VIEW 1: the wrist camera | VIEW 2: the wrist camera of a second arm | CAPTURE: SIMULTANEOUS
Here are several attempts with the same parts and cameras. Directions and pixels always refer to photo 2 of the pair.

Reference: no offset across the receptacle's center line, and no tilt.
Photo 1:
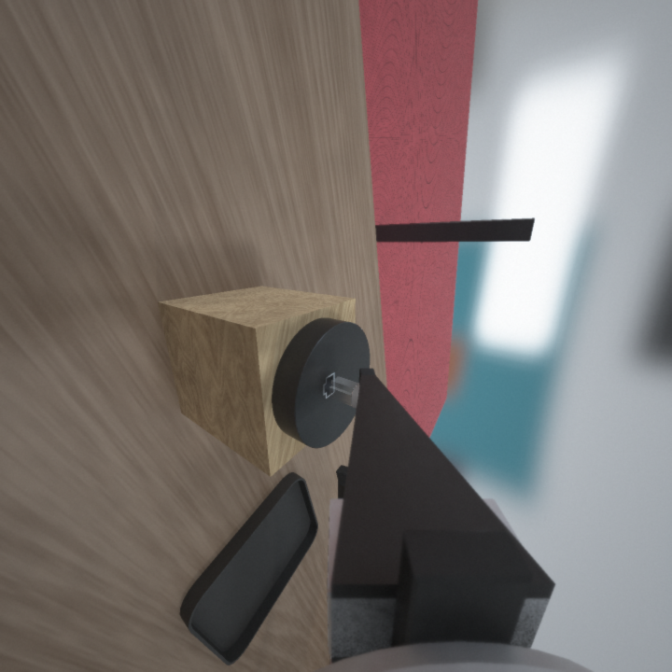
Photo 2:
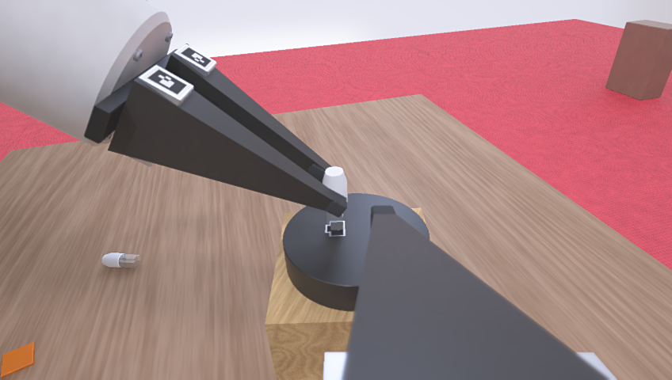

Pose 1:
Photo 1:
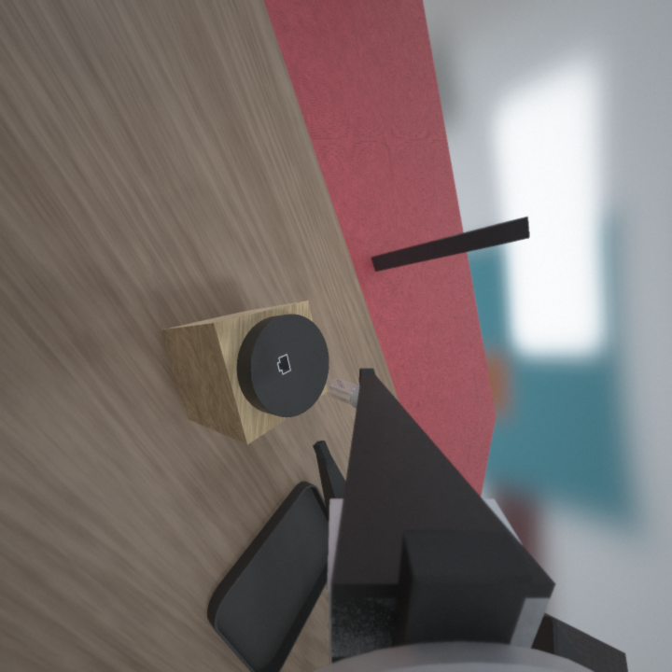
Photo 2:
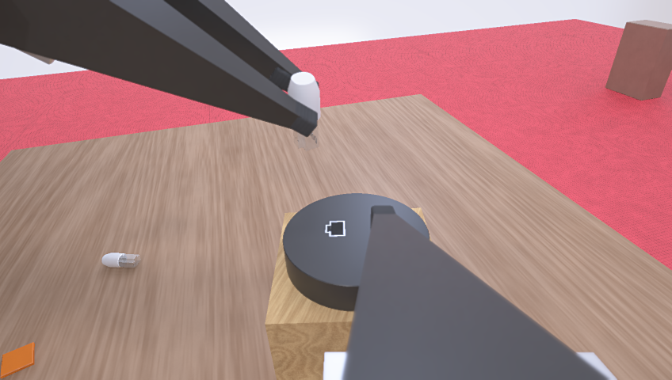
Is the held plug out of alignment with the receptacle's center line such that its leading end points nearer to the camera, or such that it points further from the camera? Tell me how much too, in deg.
14° further
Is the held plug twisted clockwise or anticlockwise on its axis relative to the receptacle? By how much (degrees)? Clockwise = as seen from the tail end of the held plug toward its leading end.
28° anticlockwise
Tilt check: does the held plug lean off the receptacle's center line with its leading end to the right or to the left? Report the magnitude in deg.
2° left
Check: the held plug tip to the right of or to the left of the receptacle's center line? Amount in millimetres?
12.2 mm left
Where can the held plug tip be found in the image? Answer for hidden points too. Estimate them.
(307, 142)
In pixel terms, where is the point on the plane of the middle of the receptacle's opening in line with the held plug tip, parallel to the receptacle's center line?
(315, 237)
